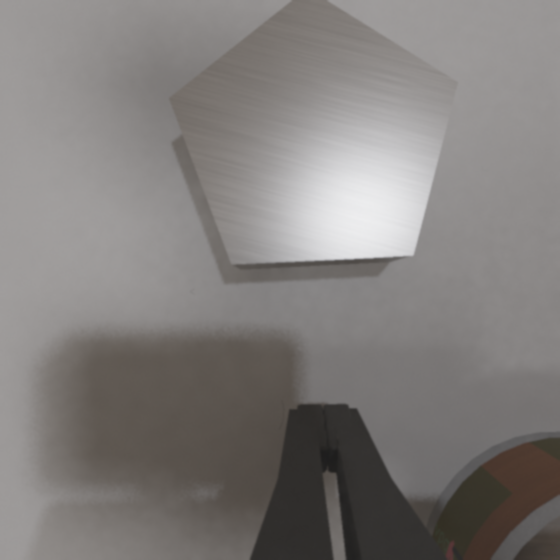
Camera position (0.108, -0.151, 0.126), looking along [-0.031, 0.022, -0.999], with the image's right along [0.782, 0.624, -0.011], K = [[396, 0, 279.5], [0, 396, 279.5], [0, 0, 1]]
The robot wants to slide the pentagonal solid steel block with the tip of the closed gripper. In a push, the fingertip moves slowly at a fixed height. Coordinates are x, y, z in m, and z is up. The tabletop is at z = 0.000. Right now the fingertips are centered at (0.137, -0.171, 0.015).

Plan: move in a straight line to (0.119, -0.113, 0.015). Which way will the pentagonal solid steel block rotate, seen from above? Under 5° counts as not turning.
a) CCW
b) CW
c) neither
a

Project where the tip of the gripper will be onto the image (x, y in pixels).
(398, 214)

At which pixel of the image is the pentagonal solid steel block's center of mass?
(312, 151)

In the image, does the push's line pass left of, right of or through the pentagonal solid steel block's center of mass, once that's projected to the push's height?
Right of it
